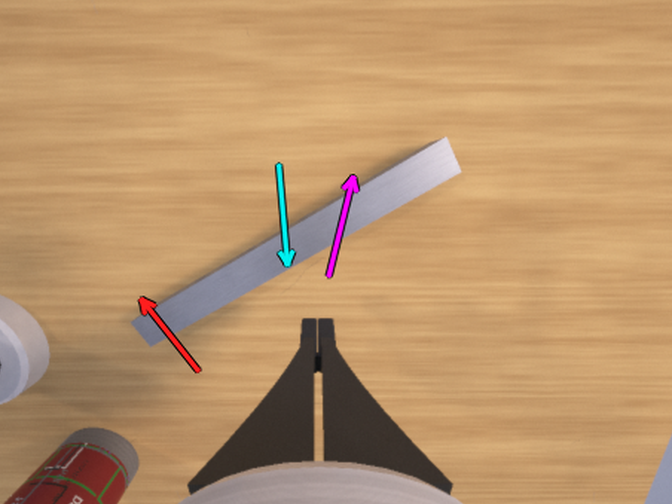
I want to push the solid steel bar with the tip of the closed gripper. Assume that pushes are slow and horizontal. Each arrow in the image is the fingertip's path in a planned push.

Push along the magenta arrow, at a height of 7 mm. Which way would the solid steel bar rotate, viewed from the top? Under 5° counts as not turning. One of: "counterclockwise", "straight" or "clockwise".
counterclockwise
